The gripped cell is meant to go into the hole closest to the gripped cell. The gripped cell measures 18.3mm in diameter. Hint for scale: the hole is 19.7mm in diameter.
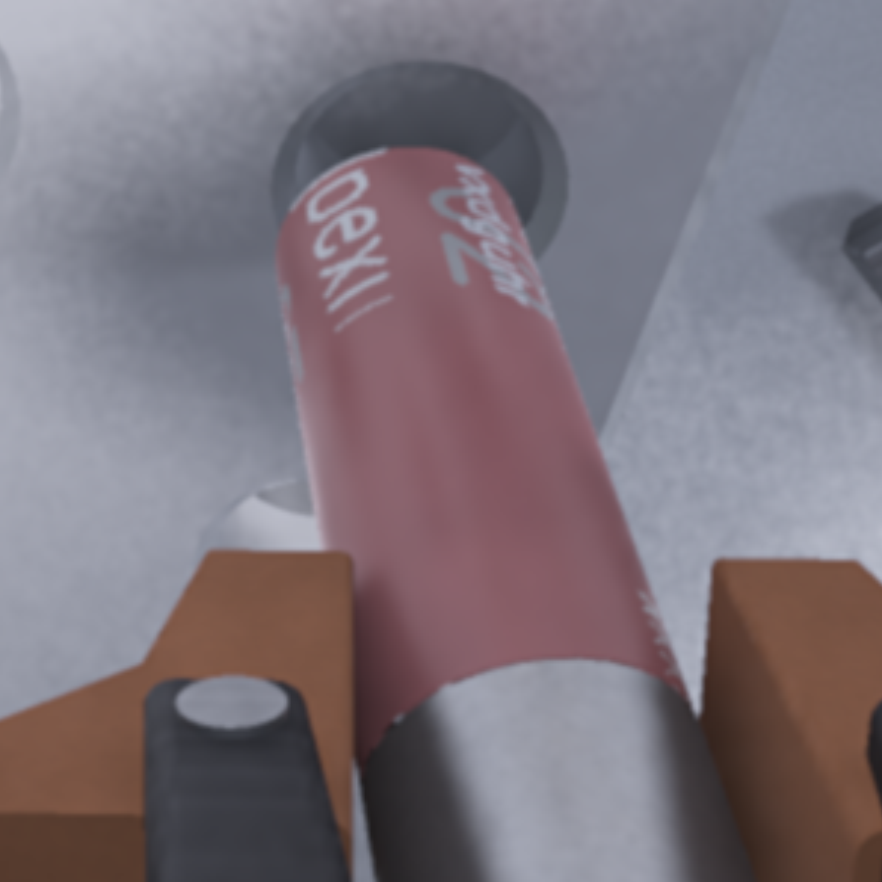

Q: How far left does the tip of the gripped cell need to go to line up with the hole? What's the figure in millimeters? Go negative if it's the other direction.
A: -2
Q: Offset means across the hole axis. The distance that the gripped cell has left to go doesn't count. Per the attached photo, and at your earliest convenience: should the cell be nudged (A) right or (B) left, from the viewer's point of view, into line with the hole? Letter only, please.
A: A
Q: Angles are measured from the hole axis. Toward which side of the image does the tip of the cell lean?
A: Left
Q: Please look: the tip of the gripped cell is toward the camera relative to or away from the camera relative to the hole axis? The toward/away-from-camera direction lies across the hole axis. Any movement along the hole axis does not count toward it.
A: toward
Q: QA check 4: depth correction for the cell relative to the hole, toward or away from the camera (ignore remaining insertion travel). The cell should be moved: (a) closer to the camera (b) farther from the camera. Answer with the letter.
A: b
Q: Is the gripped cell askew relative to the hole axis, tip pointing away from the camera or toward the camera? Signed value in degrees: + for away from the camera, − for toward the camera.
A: -1
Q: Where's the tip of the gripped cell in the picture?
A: [397, 250]
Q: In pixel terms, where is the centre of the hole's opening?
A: [419, 193]
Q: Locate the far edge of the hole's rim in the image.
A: [422, 294]
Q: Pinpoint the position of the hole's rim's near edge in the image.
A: [415, 83]
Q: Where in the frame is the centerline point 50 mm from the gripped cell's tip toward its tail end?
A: [540, 806]
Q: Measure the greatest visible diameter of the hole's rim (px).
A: 250 px
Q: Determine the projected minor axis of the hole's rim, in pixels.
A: 209 px
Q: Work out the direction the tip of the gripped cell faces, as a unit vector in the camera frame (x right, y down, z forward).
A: [-0.11, -0.65, 0.76]
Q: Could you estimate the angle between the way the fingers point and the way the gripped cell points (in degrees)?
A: 25°
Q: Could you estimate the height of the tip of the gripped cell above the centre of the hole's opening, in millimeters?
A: 9 mm
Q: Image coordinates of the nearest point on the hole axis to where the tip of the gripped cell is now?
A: [422, 260]
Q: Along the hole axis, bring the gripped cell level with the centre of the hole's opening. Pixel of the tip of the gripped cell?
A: [395, 183]
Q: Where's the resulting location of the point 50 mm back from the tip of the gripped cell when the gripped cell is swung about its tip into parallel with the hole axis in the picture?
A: [412, 805]
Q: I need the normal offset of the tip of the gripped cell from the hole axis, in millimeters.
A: 2 mm
